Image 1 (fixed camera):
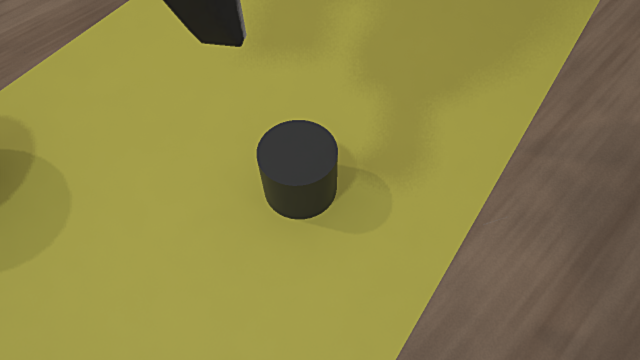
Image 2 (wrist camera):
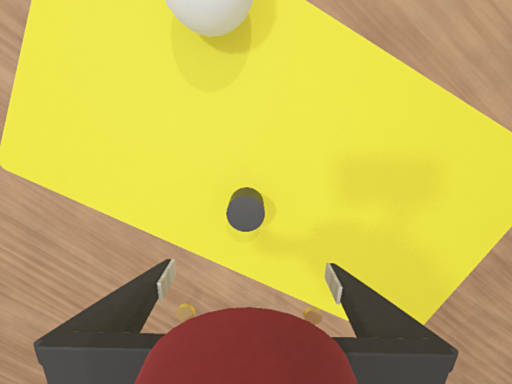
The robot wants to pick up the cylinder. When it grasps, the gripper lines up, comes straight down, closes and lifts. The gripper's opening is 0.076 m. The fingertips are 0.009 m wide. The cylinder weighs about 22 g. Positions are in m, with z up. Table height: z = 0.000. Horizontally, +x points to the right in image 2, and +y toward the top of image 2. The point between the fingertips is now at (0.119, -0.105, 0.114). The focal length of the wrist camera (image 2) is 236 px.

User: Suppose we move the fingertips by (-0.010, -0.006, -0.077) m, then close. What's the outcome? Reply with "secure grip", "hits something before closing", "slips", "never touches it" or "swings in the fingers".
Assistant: never touches it

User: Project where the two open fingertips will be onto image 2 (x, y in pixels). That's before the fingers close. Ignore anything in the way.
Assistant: (194, 217) and (286, 220)
